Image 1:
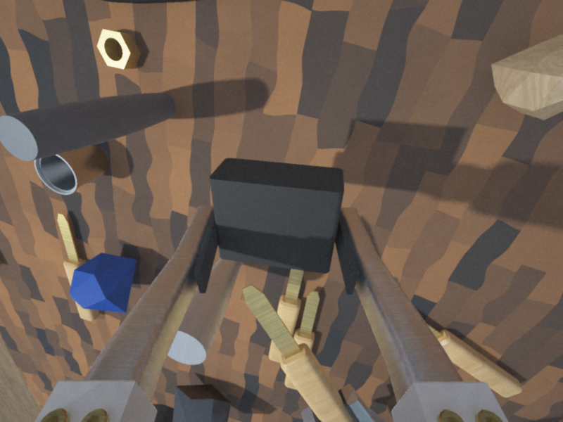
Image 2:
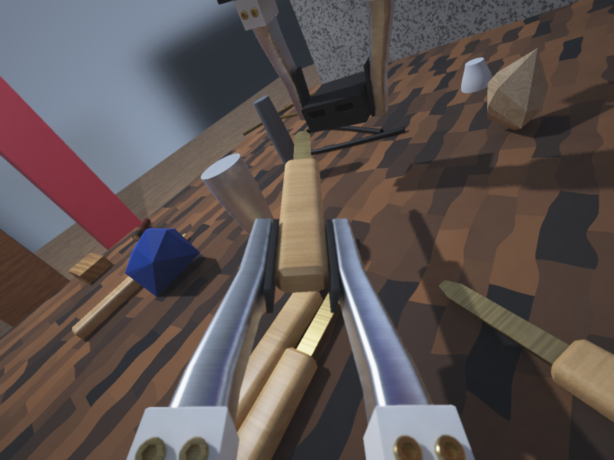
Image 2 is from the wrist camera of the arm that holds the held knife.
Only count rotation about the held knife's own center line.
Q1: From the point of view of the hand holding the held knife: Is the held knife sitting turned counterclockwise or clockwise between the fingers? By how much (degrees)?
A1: counterclockwise, 6 degrees
